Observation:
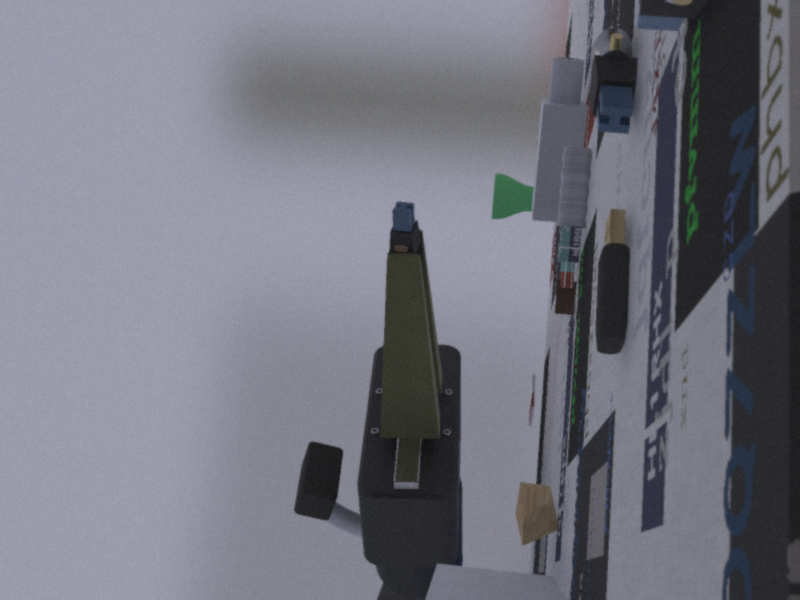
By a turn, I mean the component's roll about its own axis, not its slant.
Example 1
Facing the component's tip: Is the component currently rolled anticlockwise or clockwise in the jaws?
clockwise
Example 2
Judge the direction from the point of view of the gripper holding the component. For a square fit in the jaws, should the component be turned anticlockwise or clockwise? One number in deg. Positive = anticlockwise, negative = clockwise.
-11
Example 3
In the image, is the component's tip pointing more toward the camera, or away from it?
toward
